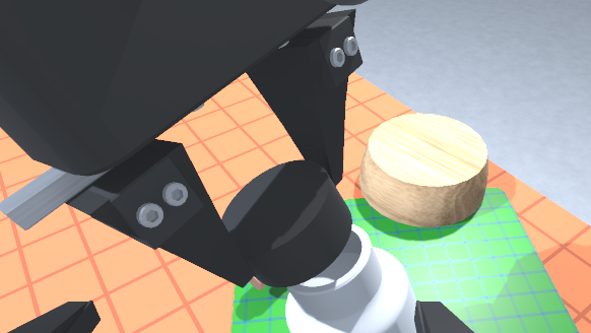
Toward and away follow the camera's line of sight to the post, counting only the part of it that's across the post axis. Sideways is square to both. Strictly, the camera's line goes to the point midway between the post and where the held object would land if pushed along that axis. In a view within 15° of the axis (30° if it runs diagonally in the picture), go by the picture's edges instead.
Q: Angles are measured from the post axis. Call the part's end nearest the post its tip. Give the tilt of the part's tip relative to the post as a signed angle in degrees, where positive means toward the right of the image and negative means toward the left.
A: +7°

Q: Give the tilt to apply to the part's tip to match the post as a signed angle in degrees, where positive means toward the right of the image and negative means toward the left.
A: -7°

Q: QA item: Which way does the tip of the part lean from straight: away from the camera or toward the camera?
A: The tip leans 2° away from the camera.

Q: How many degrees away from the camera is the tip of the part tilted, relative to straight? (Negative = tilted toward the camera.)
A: 2°

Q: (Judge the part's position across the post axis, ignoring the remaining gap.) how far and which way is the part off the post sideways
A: 5.6 mm left

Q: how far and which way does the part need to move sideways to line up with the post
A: 5.6 mm right
